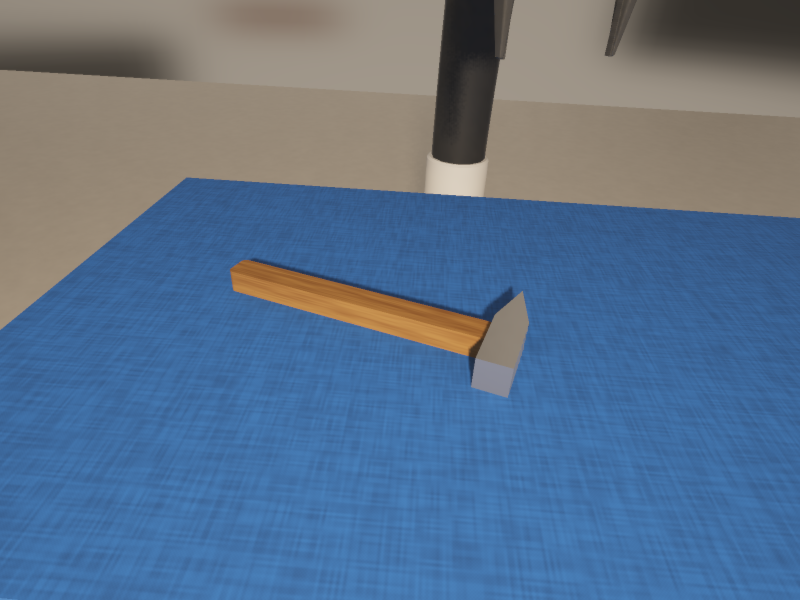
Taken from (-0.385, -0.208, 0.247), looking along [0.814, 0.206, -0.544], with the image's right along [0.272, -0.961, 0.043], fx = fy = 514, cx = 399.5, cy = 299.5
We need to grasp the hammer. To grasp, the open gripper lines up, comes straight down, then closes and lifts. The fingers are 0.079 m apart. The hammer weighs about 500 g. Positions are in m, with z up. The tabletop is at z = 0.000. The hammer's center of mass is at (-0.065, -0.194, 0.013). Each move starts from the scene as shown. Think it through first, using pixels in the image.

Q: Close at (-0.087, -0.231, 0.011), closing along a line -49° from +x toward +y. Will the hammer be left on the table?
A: Open fingertips: (484, 384) and (573, 355)
Their height above the table: 0.011 m
Way in: clear.
The fingers overlap it by 0.016 m from their tips.
They only catch its edge, so the first finger pushes it aside.
Answer: Yes

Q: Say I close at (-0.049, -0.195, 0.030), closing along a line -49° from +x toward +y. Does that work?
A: Open fingertips: (446, 320) and (532, 299)
Their height above the table: 0.030 m
Way in: clear.
Between the pads: nothing. They close 0.004 m short of it.
Answer: No.
